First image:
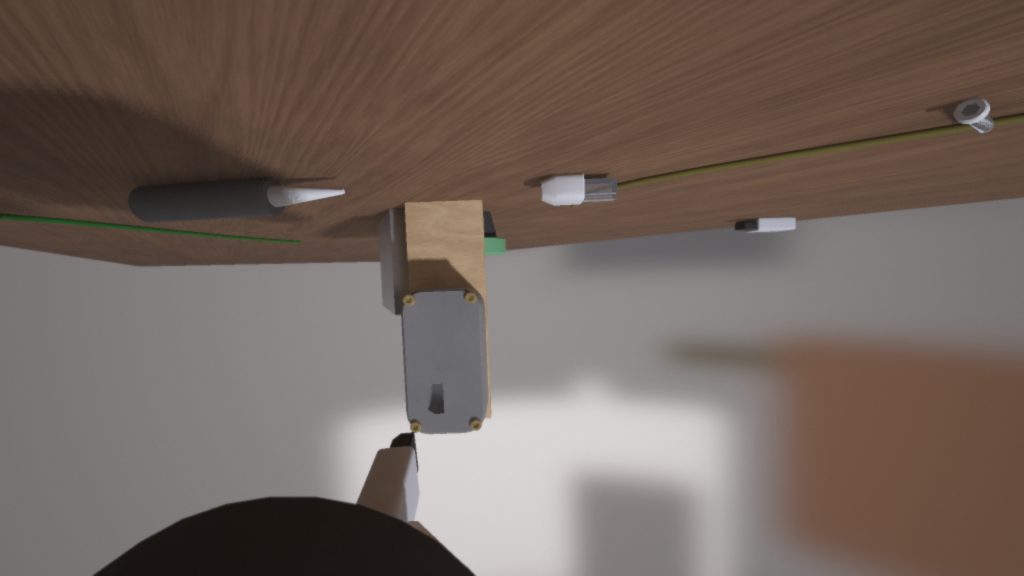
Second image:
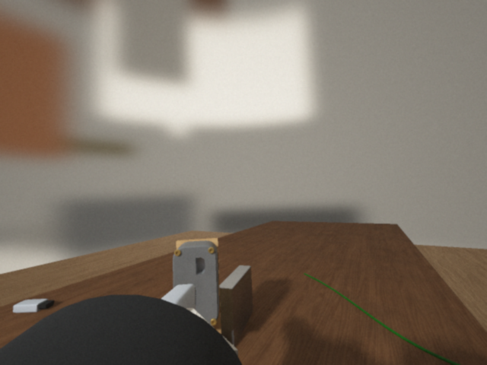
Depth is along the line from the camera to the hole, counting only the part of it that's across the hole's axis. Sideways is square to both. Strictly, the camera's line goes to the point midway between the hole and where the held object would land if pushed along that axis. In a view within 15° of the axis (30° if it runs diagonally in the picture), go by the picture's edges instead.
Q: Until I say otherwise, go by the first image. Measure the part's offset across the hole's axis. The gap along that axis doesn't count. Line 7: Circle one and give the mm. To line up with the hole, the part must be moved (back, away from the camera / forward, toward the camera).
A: Back, away from the camera, 1.5 mm
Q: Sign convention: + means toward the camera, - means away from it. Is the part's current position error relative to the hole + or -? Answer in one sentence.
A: The error is +.
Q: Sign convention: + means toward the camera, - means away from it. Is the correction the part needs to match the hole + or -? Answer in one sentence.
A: The correction is -.
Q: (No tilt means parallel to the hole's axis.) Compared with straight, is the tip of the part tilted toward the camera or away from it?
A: The tip is tilted 6° toward the camera.
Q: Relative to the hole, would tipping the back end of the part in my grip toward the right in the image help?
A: No
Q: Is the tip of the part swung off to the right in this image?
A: No.
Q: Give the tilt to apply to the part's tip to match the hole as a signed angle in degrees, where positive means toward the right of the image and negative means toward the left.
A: +9°
